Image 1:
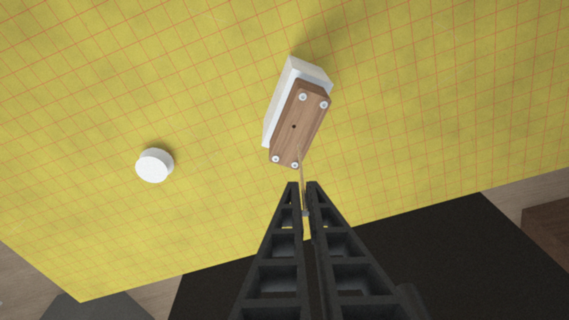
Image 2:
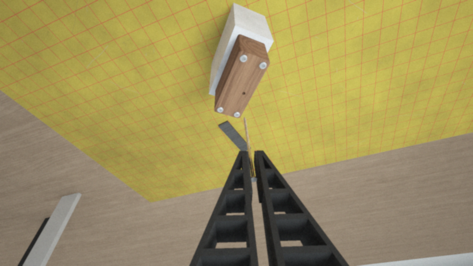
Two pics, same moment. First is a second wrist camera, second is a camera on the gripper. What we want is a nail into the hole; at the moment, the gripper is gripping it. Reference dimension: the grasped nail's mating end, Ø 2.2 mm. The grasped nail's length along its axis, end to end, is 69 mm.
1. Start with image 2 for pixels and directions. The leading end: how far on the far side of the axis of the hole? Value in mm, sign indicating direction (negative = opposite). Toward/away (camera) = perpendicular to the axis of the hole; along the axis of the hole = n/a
1.6
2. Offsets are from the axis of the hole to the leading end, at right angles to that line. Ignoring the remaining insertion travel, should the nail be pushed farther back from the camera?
No.
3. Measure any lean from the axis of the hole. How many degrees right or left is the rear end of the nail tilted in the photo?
2° right.
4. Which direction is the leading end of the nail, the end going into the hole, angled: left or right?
left
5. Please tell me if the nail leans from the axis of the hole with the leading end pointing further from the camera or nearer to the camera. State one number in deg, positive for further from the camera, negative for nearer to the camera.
6
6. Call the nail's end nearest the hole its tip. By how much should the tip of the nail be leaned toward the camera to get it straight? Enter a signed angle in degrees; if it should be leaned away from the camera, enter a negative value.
6°
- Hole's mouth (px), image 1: [294, 126]
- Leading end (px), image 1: [298, 142]
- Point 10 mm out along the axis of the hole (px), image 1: [294, 131]
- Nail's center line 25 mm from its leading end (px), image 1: [300, 162]
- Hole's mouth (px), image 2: [243, 93]
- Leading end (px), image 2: [244, 116]
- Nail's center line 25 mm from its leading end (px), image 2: [247, 135]
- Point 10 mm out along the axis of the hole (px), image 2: [244, 99]
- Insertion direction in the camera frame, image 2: [-0.02, -0.70, 0.71]
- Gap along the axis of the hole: 32.7 mm
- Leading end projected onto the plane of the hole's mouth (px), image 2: [242, 95]
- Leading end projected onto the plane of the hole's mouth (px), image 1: [295, 124]
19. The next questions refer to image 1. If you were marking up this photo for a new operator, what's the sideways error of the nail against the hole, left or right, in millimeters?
Right, 1.5 mm
